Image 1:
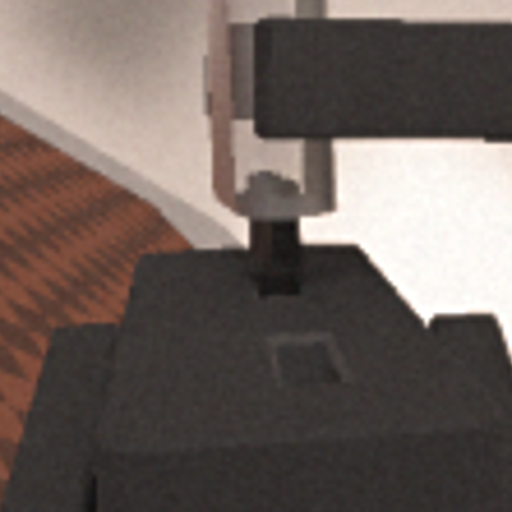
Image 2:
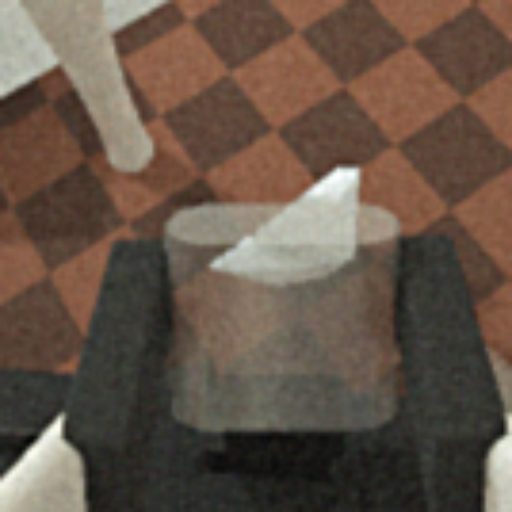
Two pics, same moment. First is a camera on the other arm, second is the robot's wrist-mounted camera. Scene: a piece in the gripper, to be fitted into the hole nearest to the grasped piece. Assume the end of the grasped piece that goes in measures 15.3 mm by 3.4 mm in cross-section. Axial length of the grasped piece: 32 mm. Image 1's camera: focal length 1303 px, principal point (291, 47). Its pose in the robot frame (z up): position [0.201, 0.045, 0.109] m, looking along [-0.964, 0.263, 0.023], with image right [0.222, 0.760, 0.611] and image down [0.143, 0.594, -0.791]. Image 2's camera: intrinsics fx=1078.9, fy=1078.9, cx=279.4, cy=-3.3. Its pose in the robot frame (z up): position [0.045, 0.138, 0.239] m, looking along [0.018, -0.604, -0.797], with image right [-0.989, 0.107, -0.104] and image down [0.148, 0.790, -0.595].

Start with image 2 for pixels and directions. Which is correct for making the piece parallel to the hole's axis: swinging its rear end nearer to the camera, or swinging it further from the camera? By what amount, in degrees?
0.0 deg
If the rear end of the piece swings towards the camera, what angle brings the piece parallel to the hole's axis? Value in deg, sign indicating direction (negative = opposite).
0.0
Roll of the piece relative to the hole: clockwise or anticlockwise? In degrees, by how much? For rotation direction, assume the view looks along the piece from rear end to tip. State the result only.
Anticlockwise, 7.1 deg
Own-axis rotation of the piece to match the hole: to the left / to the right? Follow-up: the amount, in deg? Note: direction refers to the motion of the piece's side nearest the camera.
Left, 7.1 deg
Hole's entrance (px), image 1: (277, 280)
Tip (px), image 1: (275, 262)
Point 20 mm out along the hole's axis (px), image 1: (269, 108)
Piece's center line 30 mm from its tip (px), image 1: (263, 8)
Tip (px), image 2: (283, 451)
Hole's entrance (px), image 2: (267, 461)
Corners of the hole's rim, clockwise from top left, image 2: (207, 444), (332, 454), (329, 478), (200, 468)
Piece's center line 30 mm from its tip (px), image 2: (283, 239)
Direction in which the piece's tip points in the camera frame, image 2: [0.00, 0.97, 0.23]
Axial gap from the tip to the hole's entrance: 2 mm
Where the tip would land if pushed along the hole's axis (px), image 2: (283, 462)
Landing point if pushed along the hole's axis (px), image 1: (275, 276)
